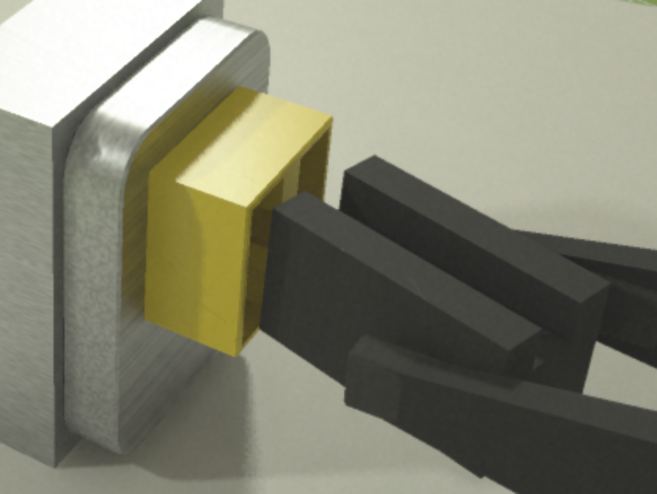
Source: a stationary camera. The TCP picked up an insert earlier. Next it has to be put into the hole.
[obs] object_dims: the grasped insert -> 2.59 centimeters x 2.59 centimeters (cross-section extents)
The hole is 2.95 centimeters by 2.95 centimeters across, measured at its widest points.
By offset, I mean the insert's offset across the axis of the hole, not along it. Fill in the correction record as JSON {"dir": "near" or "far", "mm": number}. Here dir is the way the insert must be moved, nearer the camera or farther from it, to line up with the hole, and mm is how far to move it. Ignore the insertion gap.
{"dir": "near", "mm": 2}
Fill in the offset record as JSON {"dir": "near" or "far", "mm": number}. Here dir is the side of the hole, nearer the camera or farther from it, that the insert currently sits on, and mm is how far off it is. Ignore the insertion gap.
{"dir": "far", "mm": 2}
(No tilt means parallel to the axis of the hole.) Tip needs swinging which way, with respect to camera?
Toward the camera.
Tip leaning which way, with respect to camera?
Away from the camera.
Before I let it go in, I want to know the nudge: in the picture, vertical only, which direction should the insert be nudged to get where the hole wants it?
Down
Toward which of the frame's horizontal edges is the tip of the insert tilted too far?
Toward the top edge
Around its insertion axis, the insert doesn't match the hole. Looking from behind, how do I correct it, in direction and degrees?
Counter-clockwise by 2.0°
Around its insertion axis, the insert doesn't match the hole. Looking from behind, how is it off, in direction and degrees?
Clockwise by 2.0°
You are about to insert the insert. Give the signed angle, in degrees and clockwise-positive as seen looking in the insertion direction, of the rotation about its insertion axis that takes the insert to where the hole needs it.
-2.0°
